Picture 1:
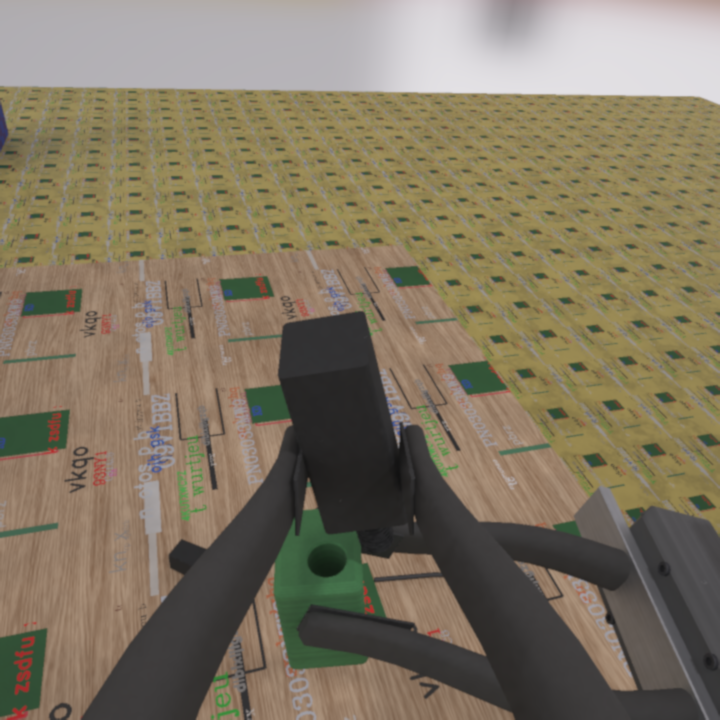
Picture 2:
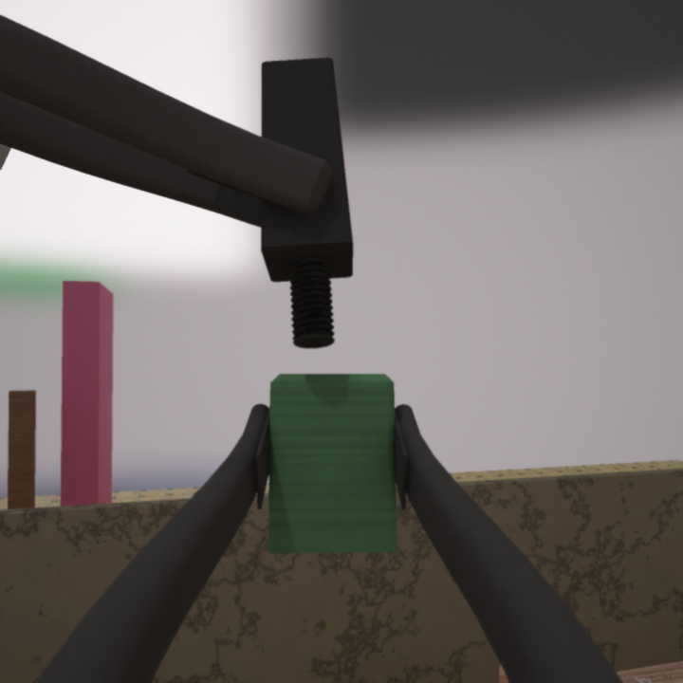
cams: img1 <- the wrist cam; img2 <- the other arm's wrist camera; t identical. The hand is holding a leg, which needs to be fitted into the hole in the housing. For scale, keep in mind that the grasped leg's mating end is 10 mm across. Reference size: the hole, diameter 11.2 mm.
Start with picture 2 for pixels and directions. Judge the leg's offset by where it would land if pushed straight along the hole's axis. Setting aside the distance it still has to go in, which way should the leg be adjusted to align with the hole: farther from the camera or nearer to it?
Farther

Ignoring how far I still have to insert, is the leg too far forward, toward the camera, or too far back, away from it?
It's too far forward.

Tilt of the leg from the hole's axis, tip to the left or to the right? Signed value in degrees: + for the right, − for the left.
3

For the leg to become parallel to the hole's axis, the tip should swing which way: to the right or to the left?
left

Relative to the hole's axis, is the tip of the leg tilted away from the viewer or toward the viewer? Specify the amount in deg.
toward, 8 degrees

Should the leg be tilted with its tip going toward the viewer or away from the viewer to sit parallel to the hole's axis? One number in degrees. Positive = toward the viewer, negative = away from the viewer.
-8
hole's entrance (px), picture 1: (326, 558)
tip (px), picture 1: (376, 538)
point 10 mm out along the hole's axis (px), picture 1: (324, 536)
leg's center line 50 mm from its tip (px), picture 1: (342, 414)
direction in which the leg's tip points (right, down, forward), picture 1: [0.17, 0.75, 0.64]
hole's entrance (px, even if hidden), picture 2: (312, 376)
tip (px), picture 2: (313, 343)
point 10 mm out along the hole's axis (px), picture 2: (312, 337)
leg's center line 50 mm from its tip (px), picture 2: (303, 154)
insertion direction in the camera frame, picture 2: [0.00, 0.99, -0.15]
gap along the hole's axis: 6 mm
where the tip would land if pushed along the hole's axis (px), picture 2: (313, 370)
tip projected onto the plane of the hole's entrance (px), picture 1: (377, 552)
